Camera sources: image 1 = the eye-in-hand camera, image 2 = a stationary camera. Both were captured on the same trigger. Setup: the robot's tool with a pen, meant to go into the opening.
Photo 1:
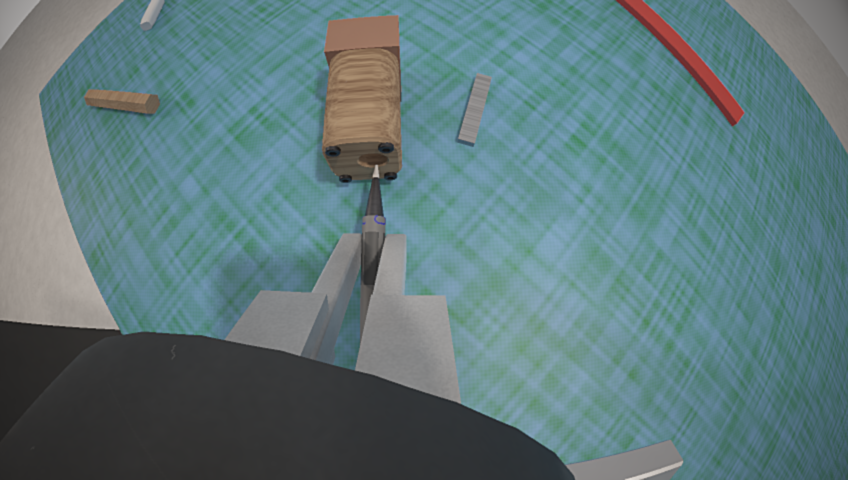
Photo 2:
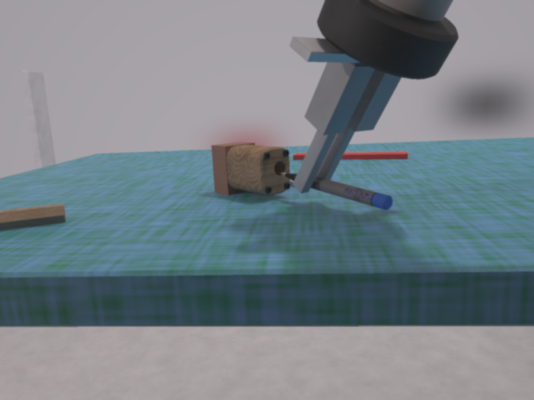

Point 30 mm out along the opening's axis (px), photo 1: (373, 231)
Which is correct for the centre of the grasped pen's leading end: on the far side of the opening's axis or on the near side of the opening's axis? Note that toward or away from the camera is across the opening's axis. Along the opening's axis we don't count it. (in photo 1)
Far side
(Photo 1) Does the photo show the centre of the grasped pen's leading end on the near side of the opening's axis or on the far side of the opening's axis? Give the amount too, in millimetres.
Far side, 4.1 mm
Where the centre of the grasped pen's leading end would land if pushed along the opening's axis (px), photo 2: (281, 173)
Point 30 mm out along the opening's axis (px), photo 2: (306, 171)
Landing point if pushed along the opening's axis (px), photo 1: (376, 164)
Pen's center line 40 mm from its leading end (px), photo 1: (372, 260)
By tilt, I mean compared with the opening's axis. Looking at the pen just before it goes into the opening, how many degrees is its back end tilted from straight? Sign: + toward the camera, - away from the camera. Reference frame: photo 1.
-5°
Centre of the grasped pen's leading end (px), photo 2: (281, 173)
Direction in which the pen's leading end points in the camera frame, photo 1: [0.01, -0.99, 0.15]
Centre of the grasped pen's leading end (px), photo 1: (376, 165)
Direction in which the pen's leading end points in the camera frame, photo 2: [-0.60, -0.22, 0.77]
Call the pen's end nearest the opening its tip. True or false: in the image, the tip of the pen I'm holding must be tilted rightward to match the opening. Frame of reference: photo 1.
False
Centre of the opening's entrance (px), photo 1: (373, 160)
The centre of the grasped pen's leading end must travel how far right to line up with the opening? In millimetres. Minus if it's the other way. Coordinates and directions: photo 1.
-1.4
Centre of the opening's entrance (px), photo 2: (280, 168)
